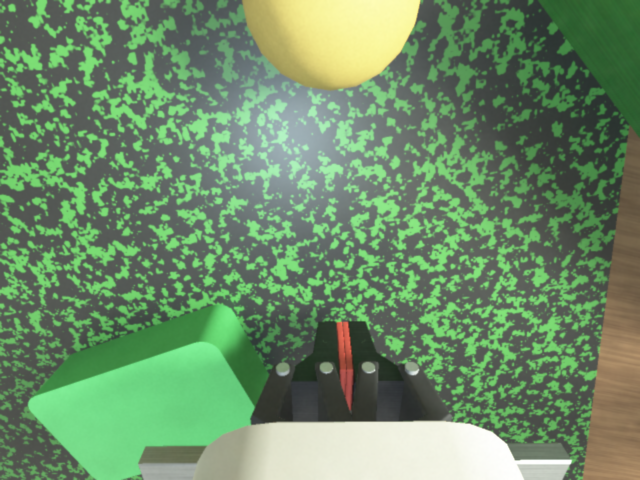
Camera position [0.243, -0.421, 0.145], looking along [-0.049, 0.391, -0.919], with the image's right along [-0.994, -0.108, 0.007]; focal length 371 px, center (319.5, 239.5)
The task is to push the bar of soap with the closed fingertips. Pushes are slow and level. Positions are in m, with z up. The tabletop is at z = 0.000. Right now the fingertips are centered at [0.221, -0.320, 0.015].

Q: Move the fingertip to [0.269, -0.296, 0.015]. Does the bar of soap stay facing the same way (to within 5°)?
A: Yes
